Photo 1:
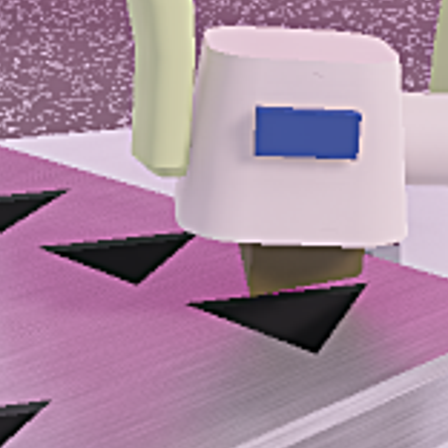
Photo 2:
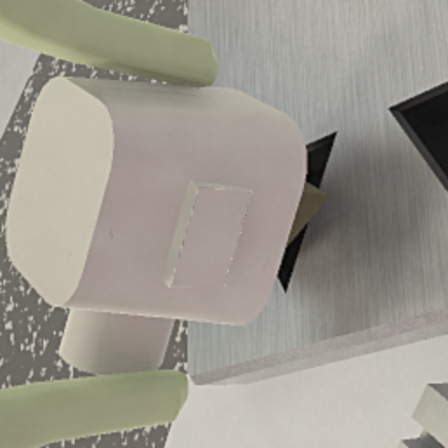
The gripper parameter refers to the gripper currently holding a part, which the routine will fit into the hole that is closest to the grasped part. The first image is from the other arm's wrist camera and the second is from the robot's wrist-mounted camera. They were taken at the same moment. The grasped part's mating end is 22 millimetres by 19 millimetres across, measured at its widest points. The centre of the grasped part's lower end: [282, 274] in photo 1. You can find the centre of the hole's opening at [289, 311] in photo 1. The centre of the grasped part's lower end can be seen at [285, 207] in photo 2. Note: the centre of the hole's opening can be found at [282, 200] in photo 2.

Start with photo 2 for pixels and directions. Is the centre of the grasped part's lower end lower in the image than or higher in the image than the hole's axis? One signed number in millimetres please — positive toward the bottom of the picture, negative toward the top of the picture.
+1.2
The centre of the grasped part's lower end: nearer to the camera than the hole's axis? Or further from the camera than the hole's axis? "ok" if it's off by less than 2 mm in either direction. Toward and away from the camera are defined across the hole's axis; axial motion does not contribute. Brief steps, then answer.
Photo 2: tip at [285, 207], hole at [282, 200]
Photo 1: tip at [282, 274], hole at [289, 311]
Let g be the gap along the axis, d the offset away from photo 2's camera, and s the offset downward in photo 2
s ≈ 1.2 mm
In photo 2 it looks -0.8 mm out along the axis: 0.79 g + 0.61 d = -0.8
In photo 1 it looks 5.9 mm out along the axis: 0.93 g - 0.34 d + 0.11 s = 5.9
Solving: g = 3.9 mm, d = -6.3 mm
So: Nearer
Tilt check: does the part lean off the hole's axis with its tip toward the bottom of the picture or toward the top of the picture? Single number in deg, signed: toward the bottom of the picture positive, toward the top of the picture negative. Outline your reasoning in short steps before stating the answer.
Tip at [285, 207]
30 mm back along its center line: [107, 192]
If it were straight, that would be at [115, 171]
The difference has a component of 21.8 px toward the bottom of the picture
At about 7.05 px/mm, that's 21.8 / 7.05 = 3.1 mm
Its rear end leans asin(3.1 / 30) = 6° that way, so its tip points toward the top of the picture
So: -6
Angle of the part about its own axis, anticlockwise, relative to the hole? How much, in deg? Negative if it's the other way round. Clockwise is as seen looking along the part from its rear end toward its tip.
-37
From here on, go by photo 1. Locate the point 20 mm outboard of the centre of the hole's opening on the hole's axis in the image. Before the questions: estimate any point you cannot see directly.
[284, 186]
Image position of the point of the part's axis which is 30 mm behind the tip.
[296, 87]
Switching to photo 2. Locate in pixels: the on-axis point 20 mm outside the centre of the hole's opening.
[182, 178]
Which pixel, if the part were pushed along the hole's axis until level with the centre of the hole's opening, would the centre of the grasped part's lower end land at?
[302, 211]
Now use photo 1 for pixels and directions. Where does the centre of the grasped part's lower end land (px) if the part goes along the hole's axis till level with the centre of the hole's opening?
[283, 297]
